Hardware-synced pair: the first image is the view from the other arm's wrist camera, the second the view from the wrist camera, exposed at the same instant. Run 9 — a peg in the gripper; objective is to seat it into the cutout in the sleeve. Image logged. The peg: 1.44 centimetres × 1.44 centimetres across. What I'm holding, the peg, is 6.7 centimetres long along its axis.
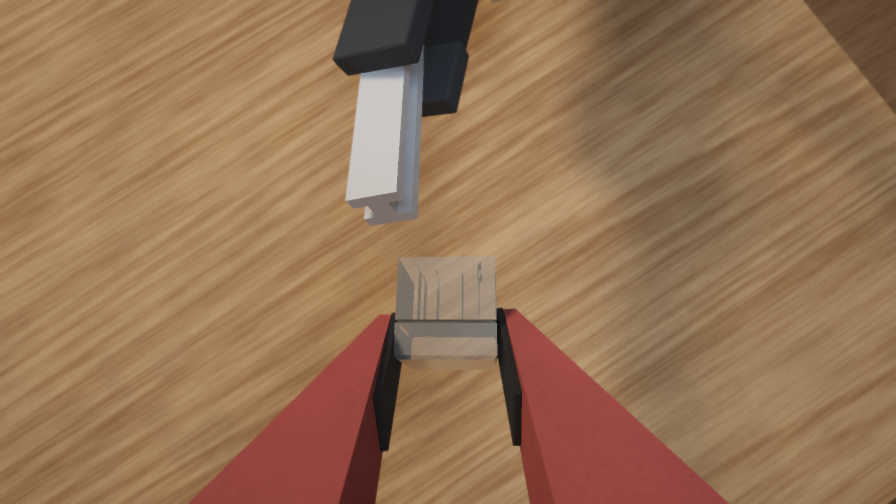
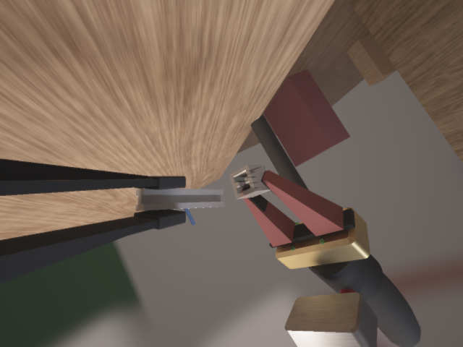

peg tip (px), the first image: [382, 210]
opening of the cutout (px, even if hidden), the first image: [450, 271]
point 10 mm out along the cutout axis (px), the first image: [451, 237]
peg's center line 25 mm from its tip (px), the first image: [388, 136]
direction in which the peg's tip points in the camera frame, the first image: [-0.01, 0.91, -0.42]
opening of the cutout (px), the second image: [241, 182]
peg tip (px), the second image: [218, 198]
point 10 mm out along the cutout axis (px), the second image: [233, 182]
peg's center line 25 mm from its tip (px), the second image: [194, 198]
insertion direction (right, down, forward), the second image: [0.71, 0.00, 0.71]
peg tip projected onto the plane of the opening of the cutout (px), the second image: [230, 197]
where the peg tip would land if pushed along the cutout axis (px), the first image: [378, 262]

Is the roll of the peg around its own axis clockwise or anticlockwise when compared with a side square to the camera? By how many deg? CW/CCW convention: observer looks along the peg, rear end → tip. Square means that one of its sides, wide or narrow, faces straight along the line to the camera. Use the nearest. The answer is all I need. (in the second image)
anticlockwise, 3°

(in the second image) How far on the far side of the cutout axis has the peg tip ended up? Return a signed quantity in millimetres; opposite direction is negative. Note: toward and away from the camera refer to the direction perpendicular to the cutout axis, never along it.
15

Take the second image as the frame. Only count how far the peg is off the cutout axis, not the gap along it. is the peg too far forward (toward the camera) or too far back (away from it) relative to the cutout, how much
too far back, 15 mm

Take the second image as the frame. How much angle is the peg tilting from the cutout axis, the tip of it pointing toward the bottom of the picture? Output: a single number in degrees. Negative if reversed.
4

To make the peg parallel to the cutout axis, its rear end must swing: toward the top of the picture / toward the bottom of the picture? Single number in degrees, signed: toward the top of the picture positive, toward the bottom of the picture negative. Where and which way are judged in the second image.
-4

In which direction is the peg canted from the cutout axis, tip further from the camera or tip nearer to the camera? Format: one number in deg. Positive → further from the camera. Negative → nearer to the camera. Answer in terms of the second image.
-2

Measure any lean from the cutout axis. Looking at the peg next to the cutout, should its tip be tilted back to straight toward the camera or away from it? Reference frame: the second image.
Its tip should be tilted back away from the camera.

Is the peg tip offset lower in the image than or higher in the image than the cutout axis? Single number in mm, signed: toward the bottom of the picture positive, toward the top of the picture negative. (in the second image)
13

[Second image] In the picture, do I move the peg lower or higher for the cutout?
Move it higher in the picture.

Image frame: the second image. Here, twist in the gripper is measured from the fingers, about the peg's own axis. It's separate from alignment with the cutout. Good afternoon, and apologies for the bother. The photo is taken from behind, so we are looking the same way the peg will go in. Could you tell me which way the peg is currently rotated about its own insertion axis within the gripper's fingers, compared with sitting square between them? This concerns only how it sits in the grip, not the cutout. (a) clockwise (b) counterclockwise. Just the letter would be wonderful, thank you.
b

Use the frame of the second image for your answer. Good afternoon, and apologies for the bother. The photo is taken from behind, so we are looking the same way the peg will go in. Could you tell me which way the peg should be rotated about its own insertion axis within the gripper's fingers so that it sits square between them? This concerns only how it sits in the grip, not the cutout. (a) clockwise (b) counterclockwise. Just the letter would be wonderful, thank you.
a

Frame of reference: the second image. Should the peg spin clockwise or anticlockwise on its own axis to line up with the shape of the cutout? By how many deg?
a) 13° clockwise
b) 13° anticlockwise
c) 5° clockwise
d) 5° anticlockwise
b

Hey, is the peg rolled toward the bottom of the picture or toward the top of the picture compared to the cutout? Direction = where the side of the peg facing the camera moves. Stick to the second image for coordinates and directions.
down
